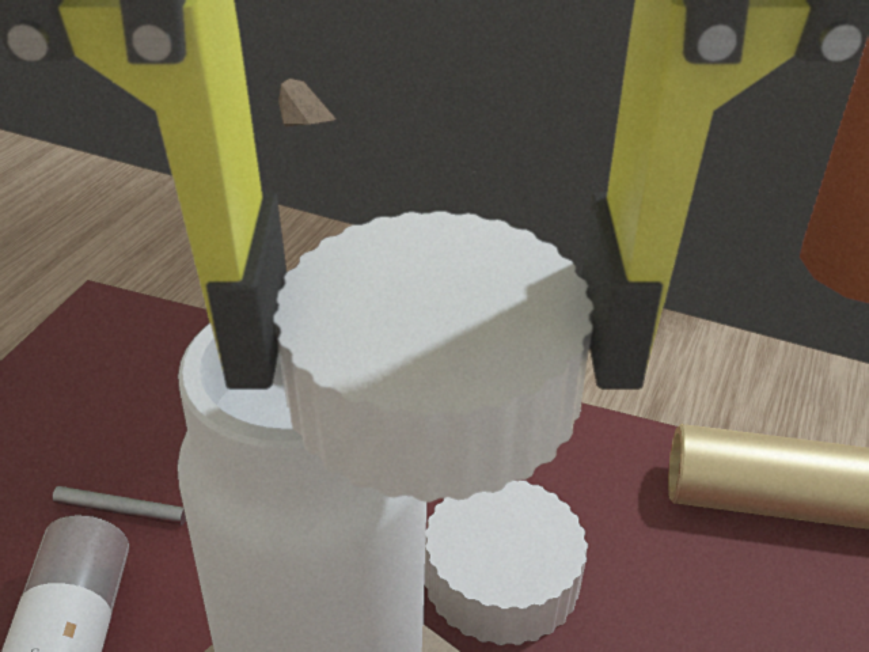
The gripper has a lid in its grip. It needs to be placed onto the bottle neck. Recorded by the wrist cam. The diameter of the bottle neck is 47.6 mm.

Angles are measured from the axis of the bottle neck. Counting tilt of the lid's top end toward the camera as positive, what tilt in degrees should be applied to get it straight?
-2°
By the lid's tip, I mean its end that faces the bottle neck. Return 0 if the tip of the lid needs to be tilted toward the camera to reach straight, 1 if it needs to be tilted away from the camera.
0
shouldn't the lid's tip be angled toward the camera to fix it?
yes
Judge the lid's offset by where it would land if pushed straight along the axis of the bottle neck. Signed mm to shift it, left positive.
26 mm
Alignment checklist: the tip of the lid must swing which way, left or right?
left
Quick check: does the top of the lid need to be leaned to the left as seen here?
No.
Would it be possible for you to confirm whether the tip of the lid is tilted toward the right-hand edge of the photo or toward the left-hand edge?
It is tilted toward the right-hand edge.
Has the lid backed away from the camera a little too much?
No
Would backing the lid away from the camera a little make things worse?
No
